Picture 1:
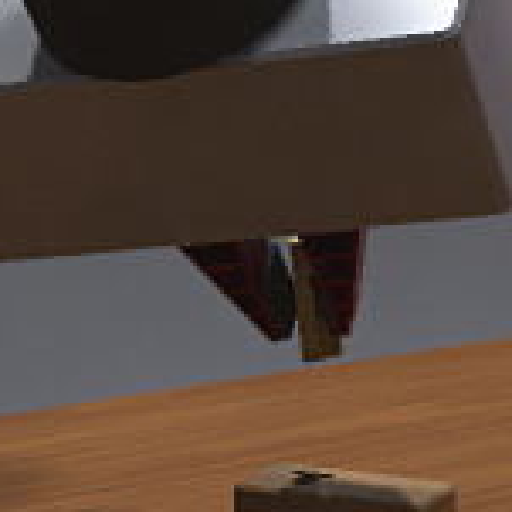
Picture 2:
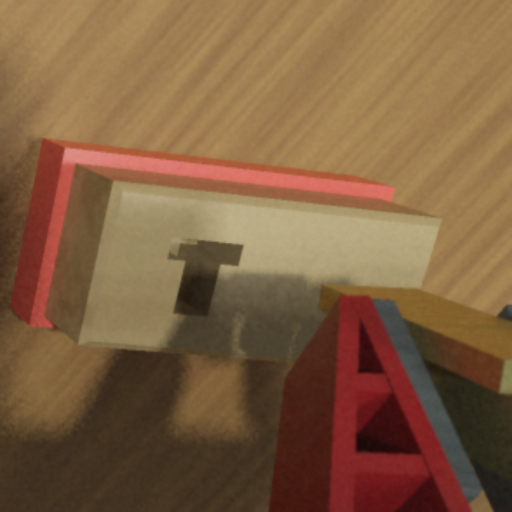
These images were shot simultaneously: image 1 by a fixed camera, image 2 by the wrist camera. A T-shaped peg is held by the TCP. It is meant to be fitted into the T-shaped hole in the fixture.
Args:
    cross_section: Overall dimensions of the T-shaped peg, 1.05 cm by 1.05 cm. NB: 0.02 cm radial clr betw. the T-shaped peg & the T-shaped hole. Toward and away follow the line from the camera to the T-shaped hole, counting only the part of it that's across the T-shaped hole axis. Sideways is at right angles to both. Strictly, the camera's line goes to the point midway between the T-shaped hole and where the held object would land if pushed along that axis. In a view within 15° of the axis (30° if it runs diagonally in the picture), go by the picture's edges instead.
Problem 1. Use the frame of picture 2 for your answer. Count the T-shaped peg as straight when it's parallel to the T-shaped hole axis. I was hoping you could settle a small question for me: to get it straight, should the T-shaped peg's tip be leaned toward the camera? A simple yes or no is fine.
Yes

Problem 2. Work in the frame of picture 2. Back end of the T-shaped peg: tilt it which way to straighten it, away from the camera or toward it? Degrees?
Away from the camera, 10.0°

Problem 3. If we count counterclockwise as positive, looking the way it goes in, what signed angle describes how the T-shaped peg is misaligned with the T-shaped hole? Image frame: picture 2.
4.9°

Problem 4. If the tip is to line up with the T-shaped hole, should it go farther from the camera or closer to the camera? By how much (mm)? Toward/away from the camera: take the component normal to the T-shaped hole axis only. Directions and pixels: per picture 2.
closer, 0.5 mm

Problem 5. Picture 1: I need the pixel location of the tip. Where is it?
(318, 360)

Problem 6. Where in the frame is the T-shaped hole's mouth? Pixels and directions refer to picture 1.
(307, 478)

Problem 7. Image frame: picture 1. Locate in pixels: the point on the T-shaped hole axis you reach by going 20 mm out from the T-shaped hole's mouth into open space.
(307, 401)

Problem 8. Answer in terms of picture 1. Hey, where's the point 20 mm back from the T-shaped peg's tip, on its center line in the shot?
(309, 279)

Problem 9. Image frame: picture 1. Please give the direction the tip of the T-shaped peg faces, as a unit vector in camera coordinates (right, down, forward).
[0.11, 0.97, 0.20]

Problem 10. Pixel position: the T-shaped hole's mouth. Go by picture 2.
(199, 278)

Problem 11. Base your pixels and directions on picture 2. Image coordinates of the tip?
(359, 331)

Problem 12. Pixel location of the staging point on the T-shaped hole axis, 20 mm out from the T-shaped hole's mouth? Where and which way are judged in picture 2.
(284, 327)

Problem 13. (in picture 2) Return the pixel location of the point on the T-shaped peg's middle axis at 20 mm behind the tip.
(478, 388)

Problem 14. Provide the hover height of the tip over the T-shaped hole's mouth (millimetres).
29.9 mm

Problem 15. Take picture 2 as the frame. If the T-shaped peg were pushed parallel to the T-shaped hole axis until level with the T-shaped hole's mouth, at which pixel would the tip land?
(216, 257)

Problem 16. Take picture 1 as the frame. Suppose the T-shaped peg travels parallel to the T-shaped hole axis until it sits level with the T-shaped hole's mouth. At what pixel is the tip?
(318, 476)
